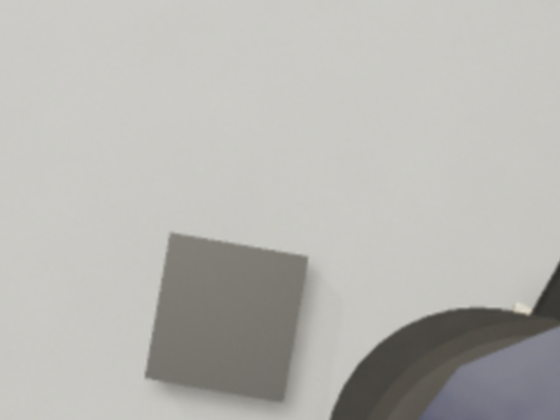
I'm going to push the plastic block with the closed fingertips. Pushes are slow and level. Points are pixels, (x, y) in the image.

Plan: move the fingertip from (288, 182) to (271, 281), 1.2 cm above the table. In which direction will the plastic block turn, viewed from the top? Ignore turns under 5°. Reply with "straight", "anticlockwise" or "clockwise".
clockwise
